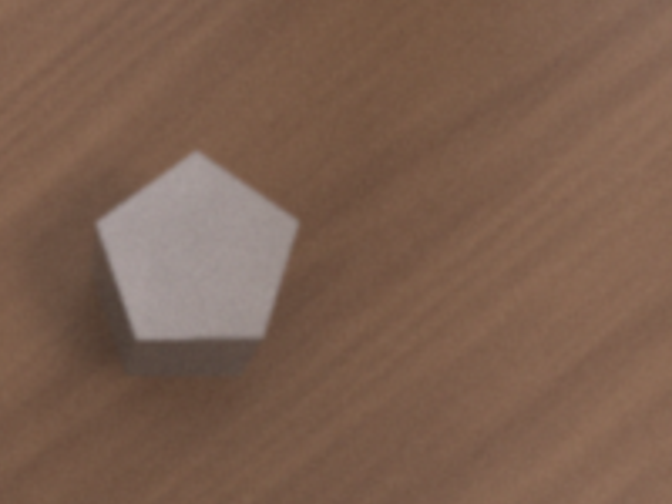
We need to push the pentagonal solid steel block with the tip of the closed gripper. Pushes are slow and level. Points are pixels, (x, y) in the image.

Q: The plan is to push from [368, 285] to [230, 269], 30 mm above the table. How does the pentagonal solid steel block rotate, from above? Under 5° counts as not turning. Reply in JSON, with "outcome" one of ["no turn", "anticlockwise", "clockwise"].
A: {"outcome": "no turn"}
